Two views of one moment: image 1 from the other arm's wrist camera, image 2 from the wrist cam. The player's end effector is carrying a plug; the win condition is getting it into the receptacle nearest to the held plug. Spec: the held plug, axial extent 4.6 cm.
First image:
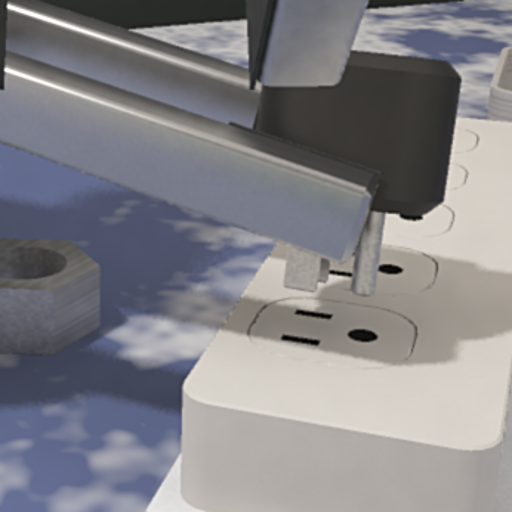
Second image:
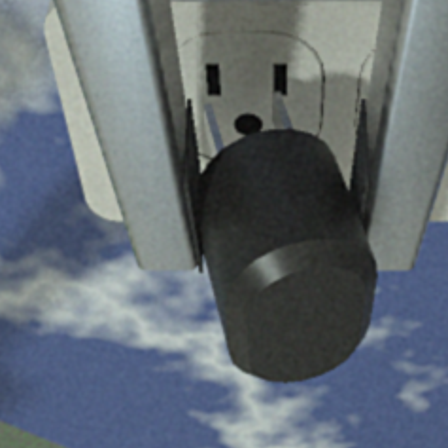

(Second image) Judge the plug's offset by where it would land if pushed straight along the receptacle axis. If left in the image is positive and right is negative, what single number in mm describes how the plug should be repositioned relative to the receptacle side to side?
-1 mm

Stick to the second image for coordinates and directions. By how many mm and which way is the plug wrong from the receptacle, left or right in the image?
1 mm left

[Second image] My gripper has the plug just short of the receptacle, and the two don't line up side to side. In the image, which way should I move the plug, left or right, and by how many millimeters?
Right, 1 mm

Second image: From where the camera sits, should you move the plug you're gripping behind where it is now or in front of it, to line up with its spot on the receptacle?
Behind

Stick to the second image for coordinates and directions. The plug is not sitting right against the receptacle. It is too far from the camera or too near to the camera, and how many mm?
Too near to the camera, by 1 mm.

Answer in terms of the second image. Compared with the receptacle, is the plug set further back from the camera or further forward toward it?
Further forward

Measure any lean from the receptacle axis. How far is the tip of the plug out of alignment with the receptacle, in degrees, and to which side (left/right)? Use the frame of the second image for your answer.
14 degrees, left
